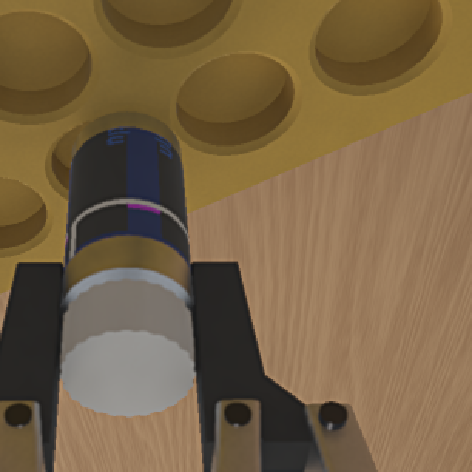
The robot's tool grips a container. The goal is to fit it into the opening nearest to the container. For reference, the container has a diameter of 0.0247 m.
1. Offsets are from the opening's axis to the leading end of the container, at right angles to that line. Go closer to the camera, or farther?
Farther.
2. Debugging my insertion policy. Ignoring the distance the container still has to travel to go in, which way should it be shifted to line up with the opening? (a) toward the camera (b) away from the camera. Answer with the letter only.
b
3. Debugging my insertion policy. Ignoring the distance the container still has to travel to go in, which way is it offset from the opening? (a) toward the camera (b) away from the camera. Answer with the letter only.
a
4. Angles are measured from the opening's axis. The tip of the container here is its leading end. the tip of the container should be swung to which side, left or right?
left
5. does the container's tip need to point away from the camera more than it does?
no
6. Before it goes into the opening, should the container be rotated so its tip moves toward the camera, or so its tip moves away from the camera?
It should be rotated so its tip moves toward the camera.
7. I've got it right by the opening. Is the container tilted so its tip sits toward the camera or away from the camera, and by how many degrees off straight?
Tip away from the camera, 8°
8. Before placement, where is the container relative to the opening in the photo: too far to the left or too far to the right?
It's too far to the right.
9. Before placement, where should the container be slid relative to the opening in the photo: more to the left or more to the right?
It should be slid more to the left.
